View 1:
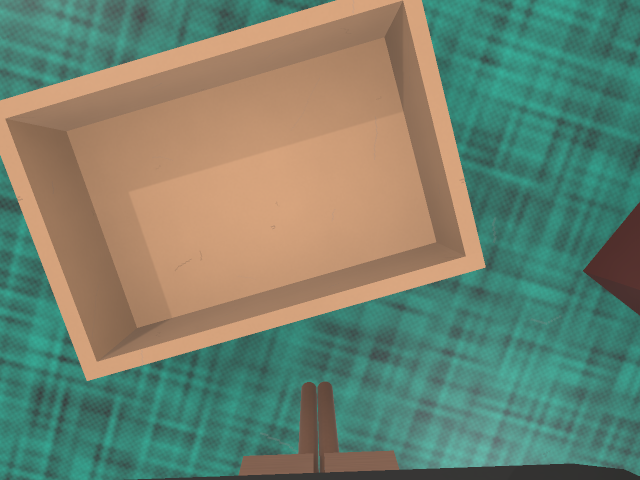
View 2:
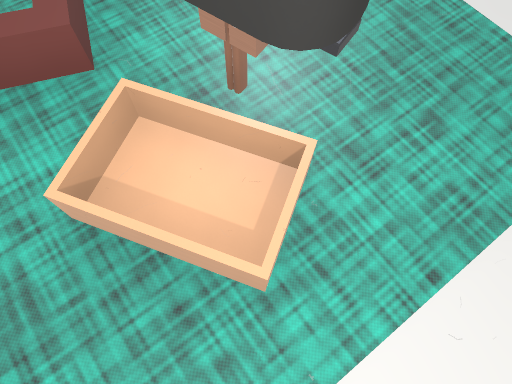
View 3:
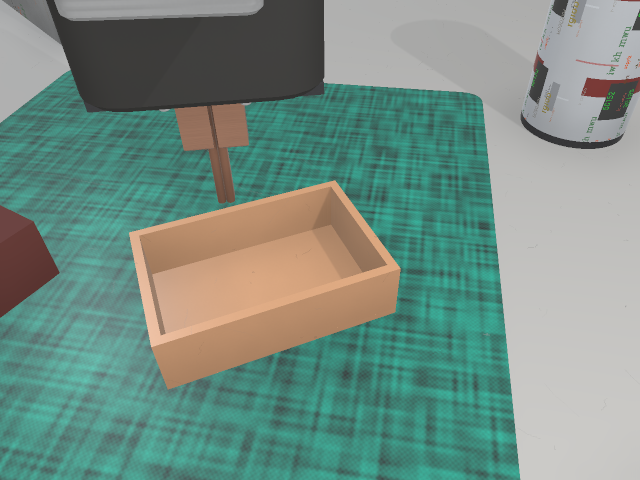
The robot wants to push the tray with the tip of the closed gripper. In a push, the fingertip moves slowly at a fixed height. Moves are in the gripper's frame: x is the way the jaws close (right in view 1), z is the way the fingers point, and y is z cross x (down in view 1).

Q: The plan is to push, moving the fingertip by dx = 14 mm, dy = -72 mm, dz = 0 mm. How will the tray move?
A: It slides, and turns counterclockwise by about 40° (seen from above).
